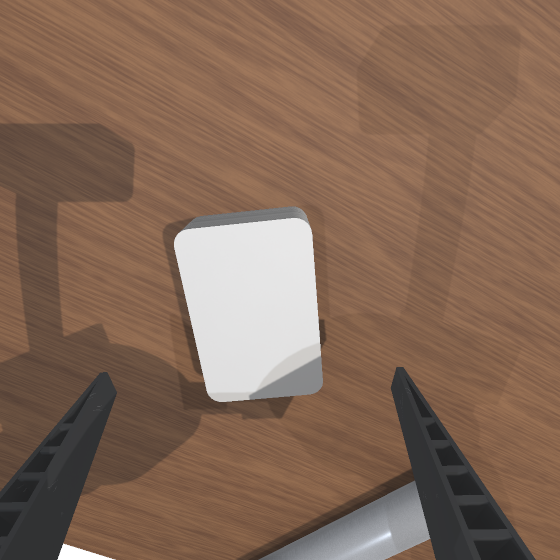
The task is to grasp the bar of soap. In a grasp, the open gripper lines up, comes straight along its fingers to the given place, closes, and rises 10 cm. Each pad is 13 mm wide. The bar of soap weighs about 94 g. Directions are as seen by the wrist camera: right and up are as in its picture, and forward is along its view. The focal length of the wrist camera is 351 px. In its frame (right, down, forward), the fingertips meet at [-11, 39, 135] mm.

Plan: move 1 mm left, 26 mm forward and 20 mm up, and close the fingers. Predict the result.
It's held firmly, and lifts cleanly.

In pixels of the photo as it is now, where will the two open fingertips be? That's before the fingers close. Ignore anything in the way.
[138, 321] and [373, 317]

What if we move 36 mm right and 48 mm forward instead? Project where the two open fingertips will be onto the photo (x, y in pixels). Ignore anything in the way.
[226, 355] and [433, 352]
